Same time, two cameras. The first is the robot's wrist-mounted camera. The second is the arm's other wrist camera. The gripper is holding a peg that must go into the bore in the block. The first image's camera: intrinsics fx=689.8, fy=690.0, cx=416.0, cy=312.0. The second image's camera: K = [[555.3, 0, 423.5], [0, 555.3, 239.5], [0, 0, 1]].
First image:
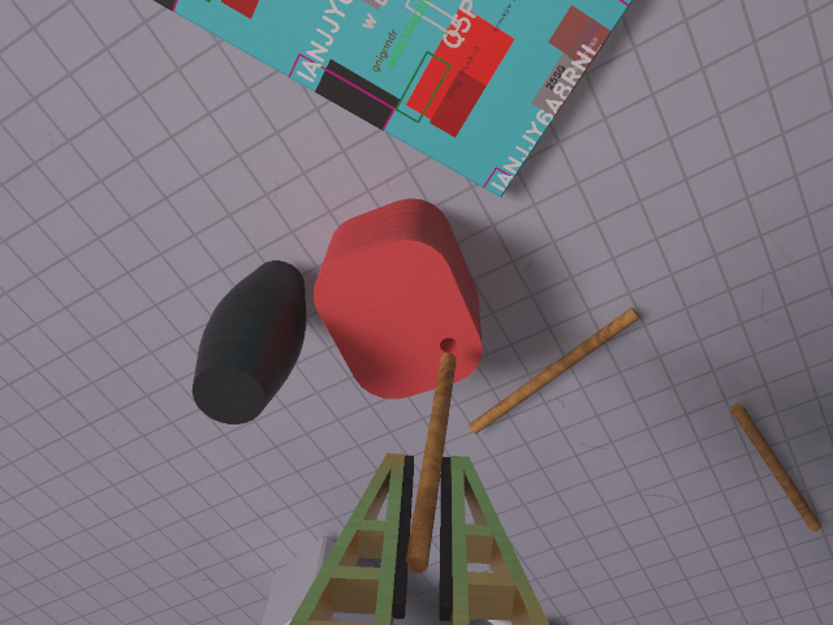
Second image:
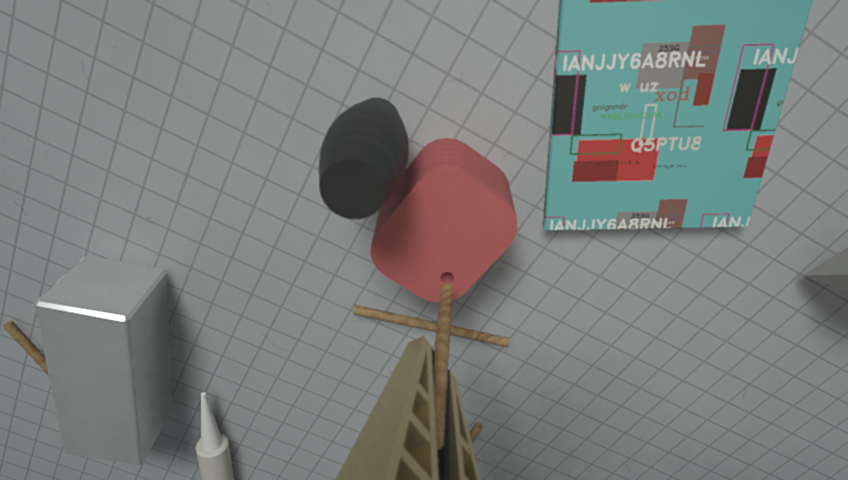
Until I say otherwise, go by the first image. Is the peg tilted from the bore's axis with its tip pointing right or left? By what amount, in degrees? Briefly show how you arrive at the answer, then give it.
Tip at (448, 359)
50 mm back along its center line: (428, 489)
If it were straight, that would be at (448, 491)
The difference has a component of 20.6 px left
At about 4.71 px/mm, that's 20.6 / 4.71 = 4.4 mm
Its back end leans asin(4.4 / 50) = 5° that way, so its tip points right
=> Right, 5 deg
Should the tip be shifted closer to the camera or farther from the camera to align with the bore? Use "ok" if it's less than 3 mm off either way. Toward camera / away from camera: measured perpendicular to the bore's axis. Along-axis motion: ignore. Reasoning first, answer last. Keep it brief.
The first image: tip at (448, 359), bore at (448, 345)
The second image: tip at (446, 288), bore at (447, 277)
Let g be the gap along the axis, d the offset away from the first image's camera, and s the offset to the right in the first image
s ≈ 0.0 mm
In the first image it looks 3.8 mm out along the axis: 0.54 g + 0.84 d = 3.8
In the second image it looks -0.1 mm across the axis (right is positive): -0.84 d + 0.54 s = -0.1
Solving: g = 6.9 mm, d = 0.1 mm
=> ok
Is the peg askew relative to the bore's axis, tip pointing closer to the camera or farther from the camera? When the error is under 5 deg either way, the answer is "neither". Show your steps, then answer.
If it were straight, the peg would be seen about 34° from end-on
It's seen about 34° from end-on
Its back end leans 34 - 34 = 0°
=> neither
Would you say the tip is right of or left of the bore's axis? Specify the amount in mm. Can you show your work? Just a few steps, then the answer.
Tip at (448, 359), bore at (448, 345)
Gap along the axis ≈ 6.9 mm
Pushed straight in, it lands at (448, 345)
Its miss has a component of 0.1 px left
Scale that way ≈ 3.53 px/mm
Offset = 0.1 / 3.53 = 0.0 mm
=> 0.0 mm
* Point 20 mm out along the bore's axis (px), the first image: (448, 387)
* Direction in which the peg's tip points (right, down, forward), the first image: [0.13, -0.50, 0.86]
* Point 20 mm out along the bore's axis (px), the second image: (446, 312)
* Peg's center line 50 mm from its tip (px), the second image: (438, 385)
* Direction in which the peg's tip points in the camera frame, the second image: [0.08, -0.43, 0.90]
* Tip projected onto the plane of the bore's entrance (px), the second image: (447, 277)
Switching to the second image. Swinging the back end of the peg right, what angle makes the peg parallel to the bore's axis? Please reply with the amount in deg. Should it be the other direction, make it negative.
2
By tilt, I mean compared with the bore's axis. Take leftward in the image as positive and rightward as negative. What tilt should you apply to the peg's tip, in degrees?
2°
